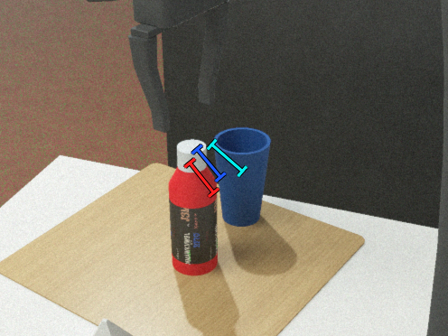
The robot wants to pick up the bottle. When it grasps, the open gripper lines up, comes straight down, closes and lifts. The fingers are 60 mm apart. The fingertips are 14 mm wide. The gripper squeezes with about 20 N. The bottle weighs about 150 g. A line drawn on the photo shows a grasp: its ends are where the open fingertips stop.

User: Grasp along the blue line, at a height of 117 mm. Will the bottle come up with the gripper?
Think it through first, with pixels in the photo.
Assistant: Open fingertips: (197, 149) and (220, 177)
Way in: clear.
The fingers overlap it by 21 mm from their tips.
They only catch its edge, so the first finger pushes it aside.
Answer: No.
